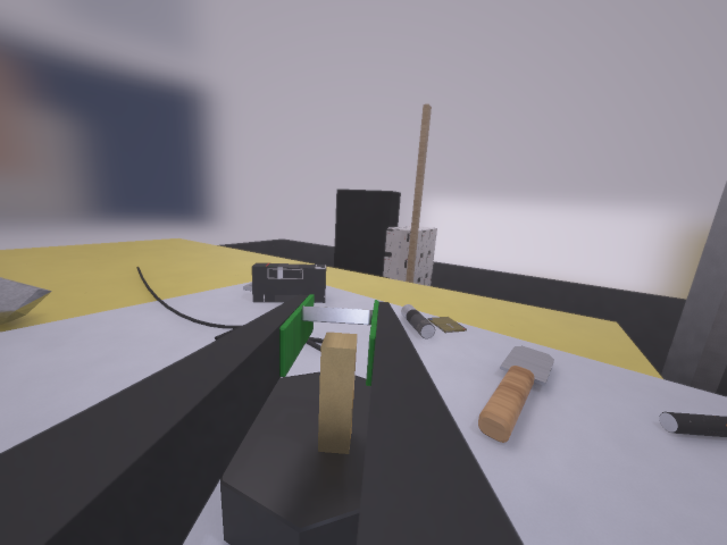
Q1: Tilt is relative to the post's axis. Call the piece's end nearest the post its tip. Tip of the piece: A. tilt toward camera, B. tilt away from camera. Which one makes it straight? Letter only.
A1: B
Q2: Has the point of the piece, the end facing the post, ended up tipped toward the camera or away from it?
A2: Toward the camera
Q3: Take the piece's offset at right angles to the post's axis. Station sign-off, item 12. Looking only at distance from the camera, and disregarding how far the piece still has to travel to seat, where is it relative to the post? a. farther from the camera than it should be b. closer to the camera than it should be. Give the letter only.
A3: a
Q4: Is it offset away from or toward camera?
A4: Away
